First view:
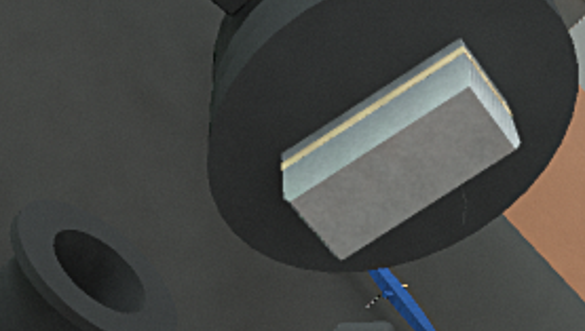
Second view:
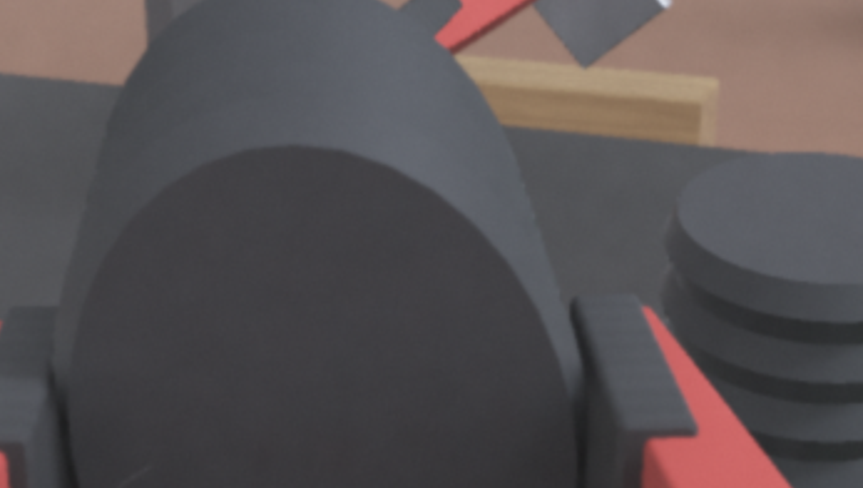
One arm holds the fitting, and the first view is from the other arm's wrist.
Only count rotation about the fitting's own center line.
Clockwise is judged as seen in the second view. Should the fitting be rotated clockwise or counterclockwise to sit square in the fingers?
Clockwise
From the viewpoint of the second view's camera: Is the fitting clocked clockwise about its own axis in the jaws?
No
